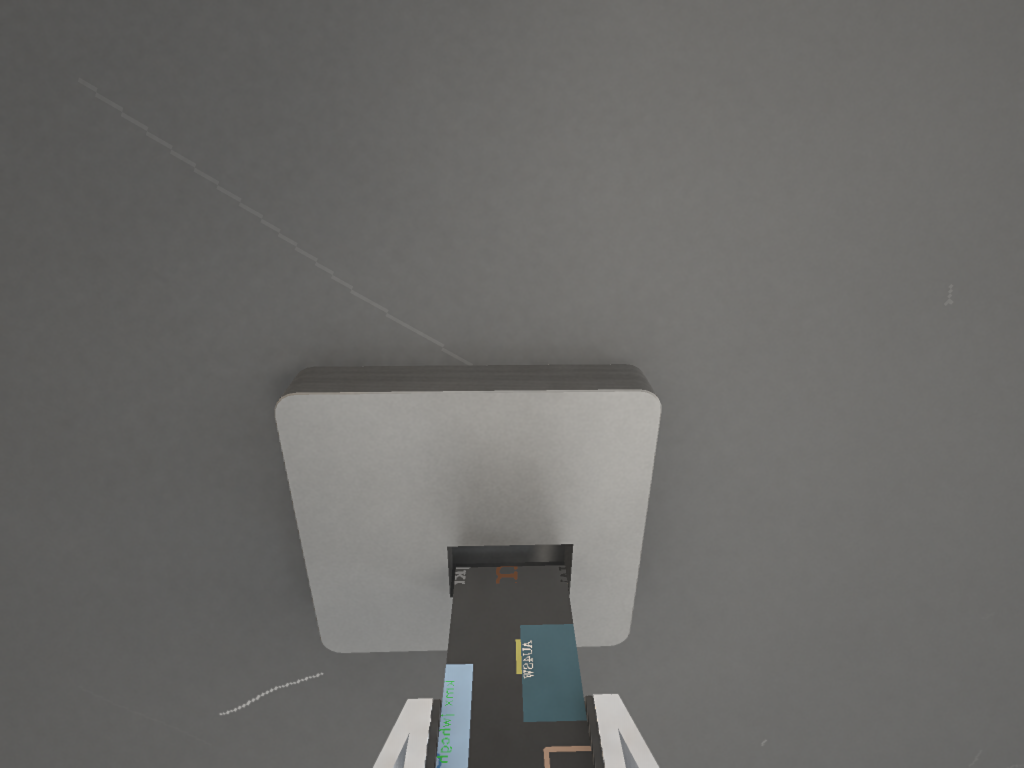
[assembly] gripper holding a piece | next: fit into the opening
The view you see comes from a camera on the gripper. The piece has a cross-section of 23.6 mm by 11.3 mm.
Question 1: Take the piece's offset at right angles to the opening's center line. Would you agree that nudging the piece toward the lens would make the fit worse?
No
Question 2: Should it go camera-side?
Yes.
